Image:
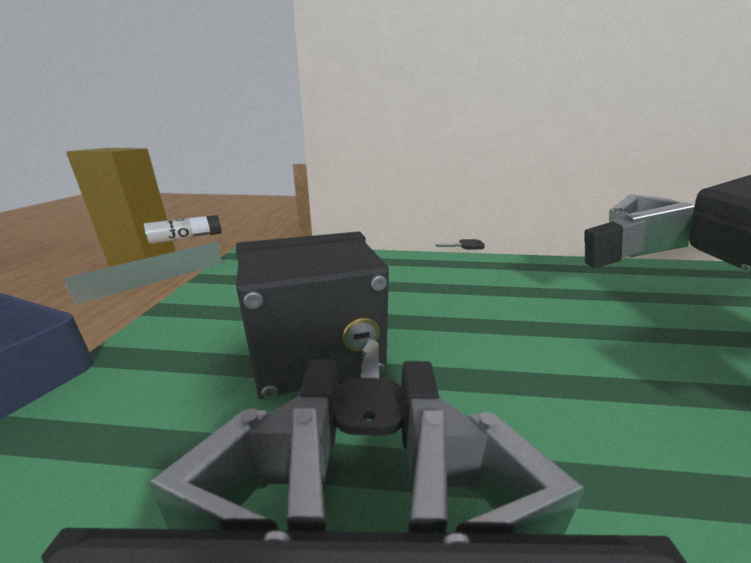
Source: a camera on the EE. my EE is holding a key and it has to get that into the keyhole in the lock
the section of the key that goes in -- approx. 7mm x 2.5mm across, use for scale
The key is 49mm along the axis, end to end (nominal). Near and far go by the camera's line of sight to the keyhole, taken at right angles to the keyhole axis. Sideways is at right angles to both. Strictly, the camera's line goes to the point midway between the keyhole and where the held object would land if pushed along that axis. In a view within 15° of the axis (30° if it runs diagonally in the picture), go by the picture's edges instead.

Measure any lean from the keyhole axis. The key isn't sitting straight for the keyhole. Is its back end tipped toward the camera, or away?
Toward

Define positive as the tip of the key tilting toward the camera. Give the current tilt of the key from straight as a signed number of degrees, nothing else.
-7

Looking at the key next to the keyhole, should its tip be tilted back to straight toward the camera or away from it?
Its tip should be tilted back toward the camera.

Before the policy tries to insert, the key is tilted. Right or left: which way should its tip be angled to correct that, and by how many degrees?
Left, 17 degrees

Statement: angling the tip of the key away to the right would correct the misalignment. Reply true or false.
false

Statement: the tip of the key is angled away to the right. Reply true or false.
true

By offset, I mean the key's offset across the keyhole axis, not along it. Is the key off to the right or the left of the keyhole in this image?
The right

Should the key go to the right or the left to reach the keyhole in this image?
The left

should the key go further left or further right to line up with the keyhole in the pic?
further left

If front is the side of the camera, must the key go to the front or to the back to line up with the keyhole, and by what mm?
To the front, 3.5 mm.

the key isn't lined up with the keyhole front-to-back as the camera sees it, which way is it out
back, away from the camera

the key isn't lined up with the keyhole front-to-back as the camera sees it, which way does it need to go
forward, toward the camera
